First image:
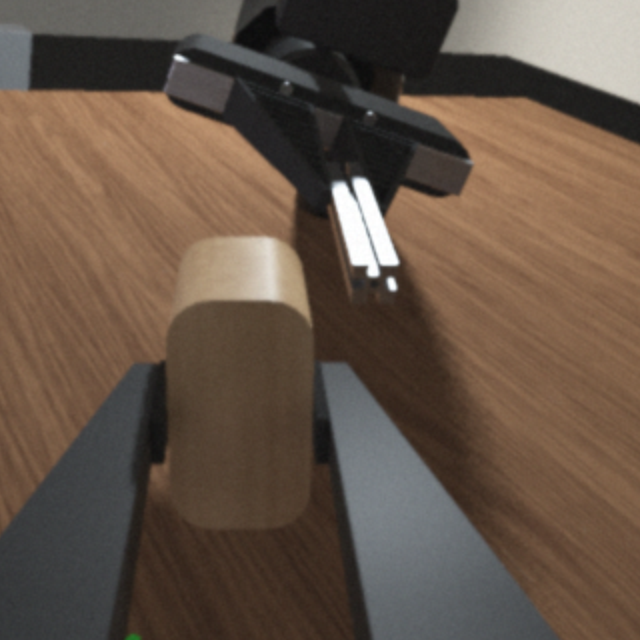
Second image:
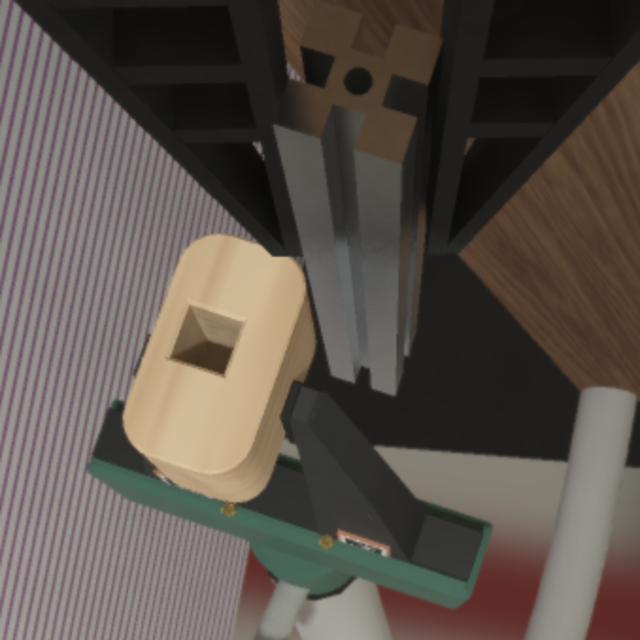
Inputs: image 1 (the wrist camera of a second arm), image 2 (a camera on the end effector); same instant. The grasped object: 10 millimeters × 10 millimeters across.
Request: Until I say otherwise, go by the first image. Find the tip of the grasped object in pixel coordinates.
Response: (374, 283)
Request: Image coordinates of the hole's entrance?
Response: (228, 347)
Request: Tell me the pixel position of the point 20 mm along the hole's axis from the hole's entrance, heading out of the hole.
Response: (229, 305)
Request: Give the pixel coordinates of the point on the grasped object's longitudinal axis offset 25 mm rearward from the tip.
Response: (360, 239)
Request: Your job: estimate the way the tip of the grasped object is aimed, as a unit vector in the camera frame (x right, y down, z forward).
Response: [0.00, 0.36, -0.93]
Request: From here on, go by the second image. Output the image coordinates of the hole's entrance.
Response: (206, 338)
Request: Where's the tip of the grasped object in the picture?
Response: (373, 354)
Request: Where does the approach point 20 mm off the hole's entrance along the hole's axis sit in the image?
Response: (183, 294)
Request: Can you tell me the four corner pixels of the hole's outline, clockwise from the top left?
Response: (188, 303), (242, 320), (223, 373), (169, 355)
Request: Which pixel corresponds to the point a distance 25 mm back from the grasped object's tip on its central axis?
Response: (370, 297)
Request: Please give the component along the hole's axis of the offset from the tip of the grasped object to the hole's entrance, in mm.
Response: 27
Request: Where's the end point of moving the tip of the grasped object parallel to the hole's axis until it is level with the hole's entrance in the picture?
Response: (374, 404)
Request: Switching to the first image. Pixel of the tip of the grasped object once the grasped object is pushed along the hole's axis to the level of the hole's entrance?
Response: (393, 338)
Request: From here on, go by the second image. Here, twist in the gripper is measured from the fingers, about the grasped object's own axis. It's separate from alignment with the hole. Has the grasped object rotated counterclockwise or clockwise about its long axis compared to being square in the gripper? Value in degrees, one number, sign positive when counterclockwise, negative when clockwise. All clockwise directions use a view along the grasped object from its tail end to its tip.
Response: -19
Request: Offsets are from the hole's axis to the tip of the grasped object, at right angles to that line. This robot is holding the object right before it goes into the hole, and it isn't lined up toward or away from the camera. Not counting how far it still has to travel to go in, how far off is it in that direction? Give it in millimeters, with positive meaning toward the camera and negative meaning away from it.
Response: +20 mm
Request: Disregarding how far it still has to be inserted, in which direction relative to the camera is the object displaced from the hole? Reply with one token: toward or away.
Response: toward
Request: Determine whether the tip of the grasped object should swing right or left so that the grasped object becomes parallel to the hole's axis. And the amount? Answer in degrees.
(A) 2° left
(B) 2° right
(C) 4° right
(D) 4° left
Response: A
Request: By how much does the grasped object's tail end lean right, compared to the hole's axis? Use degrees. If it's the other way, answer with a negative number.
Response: -2
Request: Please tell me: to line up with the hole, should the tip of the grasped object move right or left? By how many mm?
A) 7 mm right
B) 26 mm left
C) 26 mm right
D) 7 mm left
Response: B
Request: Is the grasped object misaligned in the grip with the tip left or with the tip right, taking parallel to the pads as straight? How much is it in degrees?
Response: 1° right
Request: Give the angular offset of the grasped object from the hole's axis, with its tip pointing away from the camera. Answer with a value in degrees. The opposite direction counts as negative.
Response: 3
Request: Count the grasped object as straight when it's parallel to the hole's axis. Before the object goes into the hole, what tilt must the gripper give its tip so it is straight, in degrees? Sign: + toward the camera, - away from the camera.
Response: +3°
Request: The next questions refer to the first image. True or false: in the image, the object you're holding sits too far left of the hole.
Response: False
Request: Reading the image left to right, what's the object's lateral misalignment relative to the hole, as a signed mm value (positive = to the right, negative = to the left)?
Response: +32 mm
